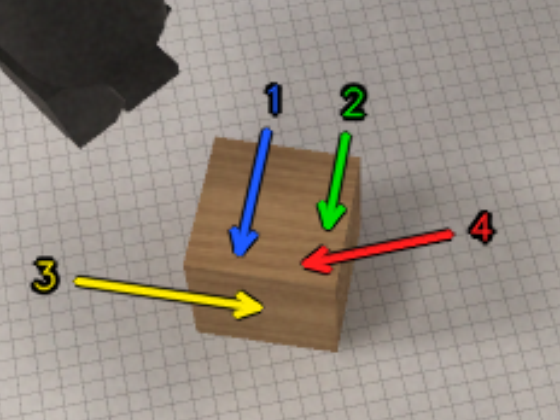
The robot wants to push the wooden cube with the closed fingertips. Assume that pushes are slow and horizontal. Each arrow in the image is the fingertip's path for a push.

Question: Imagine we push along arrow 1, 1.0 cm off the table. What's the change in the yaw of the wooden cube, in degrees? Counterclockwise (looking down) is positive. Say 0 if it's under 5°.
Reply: 46

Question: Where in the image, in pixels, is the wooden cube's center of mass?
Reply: (277, 246)

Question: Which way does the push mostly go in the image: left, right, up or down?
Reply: down

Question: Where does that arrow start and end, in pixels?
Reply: From (266, 131) to (239, 251)
